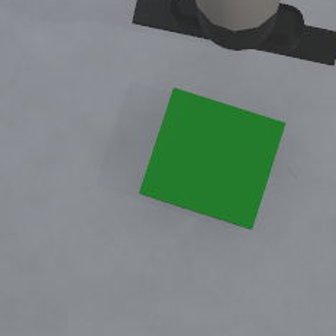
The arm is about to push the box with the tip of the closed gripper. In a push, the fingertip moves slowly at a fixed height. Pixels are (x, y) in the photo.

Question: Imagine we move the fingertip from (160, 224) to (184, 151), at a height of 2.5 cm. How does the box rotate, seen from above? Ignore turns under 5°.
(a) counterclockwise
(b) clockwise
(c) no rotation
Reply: b
